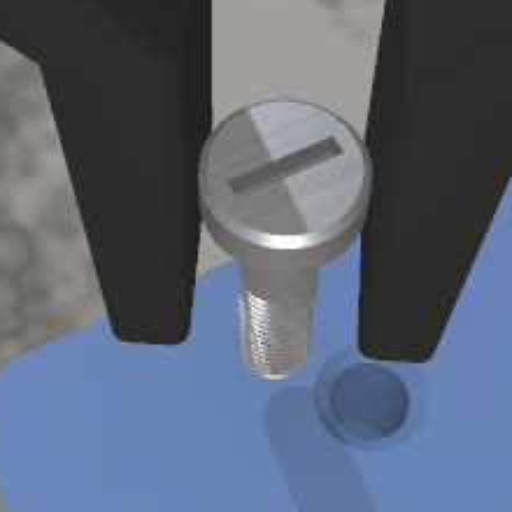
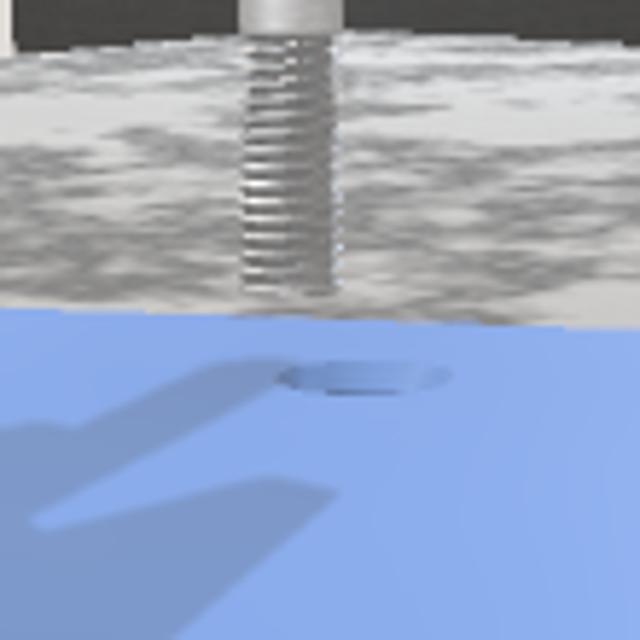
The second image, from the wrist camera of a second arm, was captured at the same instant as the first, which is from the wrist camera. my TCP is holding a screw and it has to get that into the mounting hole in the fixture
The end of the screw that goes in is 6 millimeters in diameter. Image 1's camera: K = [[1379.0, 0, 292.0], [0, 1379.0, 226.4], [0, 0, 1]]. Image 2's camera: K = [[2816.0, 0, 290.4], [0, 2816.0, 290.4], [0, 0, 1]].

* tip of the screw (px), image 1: [273, 347]
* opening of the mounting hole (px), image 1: [370, 395]
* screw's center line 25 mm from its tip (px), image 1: [283, 196]
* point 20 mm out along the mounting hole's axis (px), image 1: [396, 299]
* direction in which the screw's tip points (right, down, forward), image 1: [-0.04, 0.48, 0.88]
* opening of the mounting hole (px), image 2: [365, 377]
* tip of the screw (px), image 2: [289, 291]
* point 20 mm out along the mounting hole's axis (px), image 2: [360, 3]
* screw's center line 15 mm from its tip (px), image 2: [291, 23]
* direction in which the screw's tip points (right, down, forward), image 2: [-0.01, 0.99, 0.14]
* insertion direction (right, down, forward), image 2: [0.02, 0.99, 0.17]
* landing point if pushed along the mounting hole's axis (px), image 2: [290, 351]
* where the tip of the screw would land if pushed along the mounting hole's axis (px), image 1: [272, 362]
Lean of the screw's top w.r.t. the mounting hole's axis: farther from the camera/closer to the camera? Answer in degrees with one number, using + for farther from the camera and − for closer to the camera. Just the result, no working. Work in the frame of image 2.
1.5
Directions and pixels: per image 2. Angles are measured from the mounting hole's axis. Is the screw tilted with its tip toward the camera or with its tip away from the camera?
It's tilted 1.5° with its tip toward the camera.
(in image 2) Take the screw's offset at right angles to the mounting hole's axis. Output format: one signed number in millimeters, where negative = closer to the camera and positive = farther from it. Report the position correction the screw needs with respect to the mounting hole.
-8
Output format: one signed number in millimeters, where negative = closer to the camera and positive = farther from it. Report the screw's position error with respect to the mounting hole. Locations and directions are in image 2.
8
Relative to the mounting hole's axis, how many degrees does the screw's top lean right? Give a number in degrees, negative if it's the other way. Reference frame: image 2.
1.4
